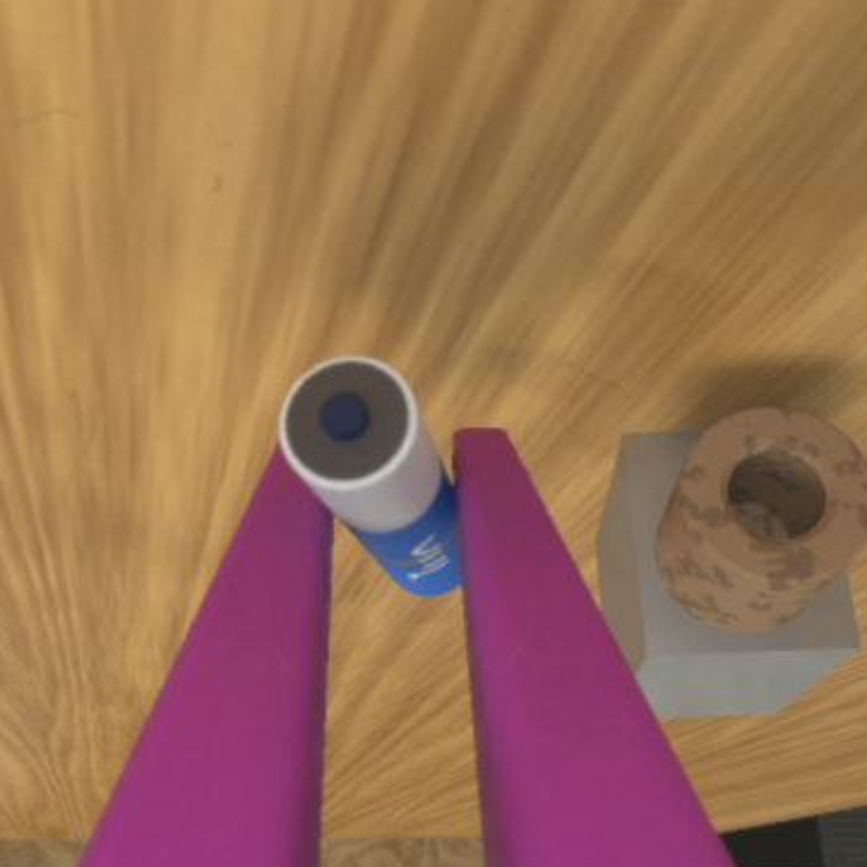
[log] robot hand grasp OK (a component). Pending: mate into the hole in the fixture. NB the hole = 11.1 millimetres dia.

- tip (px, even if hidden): [429, 551]
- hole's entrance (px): [778, 491]
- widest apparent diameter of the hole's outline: 101 px
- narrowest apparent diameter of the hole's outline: 87 px
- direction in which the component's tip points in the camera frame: [0.17, 0.27, 0.95]
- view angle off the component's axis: 15 degrees
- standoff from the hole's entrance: 4.1 mm
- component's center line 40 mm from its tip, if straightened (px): [403, 387]
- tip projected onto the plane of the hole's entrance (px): [431, 562]
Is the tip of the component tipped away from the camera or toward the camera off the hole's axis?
away
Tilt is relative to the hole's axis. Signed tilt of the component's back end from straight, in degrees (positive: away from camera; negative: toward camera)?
-7°
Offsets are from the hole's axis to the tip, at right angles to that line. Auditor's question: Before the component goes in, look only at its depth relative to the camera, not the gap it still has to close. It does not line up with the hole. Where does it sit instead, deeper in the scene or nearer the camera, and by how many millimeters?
Nearer the camera, 19.7 mm
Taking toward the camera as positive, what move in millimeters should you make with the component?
-19.7 mm
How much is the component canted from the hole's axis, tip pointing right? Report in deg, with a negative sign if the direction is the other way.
3
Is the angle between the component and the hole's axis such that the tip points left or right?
right
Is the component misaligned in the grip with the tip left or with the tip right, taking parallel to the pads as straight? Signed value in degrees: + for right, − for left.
10
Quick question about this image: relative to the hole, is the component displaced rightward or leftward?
It's displaced leftward.
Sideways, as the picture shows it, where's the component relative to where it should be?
Too far left
